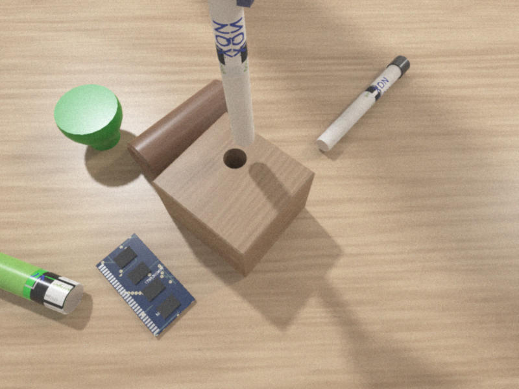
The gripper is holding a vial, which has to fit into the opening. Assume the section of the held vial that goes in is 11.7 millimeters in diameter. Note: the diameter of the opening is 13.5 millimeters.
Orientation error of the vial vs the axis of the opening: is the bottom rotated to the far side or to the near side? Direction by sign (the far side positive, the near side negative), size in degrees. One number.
-1

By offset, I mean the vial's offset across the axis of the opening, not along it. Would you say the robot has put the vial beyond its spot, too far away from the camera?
Yes

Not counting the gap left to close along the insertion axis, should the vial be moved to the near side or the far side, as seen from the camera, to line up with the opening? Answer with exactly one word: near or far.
near

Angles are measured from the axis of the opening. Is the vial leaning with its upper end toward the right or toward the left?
Its upper end is leaning toward the left.

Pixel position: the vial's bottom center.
[244, 138]

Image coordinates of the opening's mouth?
[235, 158]

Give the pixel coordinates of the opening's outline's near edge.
[235, 168]

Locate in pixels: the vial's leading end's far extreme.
[243, 130]

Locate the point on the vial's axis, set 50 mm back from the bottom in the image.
[234, 68]

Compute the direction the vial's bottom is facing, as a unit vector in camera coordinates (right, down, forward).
[0.04, 0.44, 0.90]

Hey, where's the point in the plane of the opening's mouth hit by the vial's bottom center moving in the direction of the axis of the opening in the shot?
[244, 154]

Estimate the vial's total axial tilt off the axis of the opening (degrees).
3°
